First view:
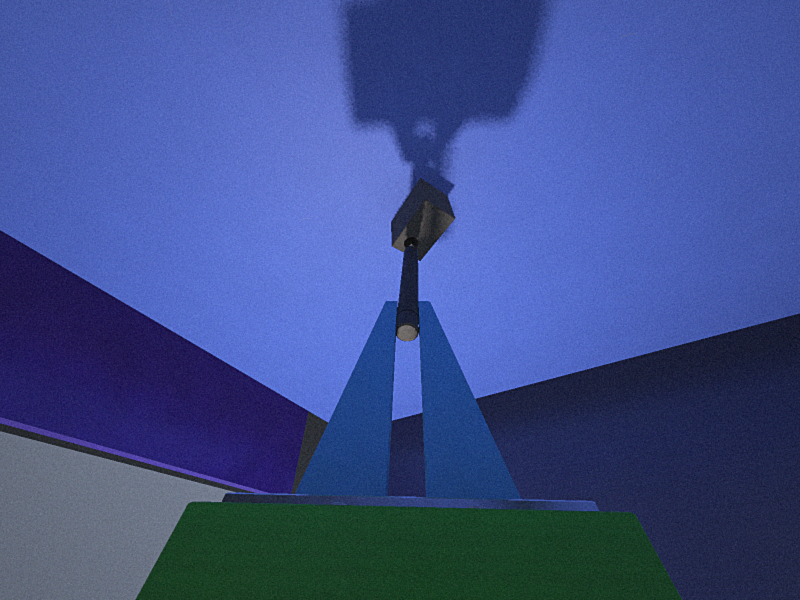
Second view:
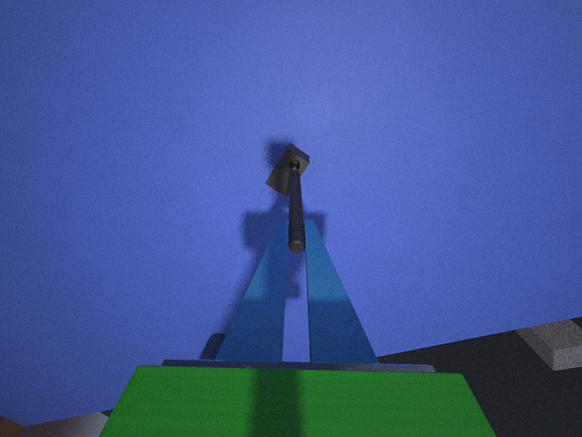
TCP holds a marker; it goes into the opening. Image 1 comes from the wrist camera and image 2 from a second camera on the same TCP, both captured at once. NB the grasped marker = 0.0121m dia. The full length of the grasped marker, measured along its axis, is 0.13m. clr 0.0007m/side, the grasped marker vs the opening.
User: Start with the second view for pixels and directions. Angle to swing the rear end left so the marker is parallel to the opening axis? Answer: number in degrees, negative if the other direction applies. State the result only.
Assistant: 5
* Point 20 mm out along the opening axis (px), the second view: (293, 169)
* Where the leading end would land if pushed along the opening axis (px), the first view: (411, 242)
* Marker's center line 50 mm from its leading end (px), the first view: (410, 267)
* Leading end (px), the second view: (294, 166)
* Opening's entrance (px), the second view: (294, 165)
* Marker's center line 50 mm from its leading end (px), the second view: (295, 188)
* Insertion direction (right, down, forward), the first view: [-0.03, -0.69, 0.73]
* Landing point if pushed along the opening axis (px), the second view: (294, 166)
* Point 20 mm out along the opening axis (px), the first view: (412, 256)
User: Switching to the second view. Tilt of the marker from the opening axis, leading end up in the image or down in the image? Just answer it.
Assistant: Up
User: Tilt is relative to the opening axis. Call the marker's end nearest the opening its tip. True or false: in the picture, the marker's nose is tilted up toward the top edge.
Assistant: True
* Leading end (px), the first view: (411, 244)
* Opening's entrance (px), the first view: (411, 243)
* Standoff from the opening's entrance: 2.9 mm
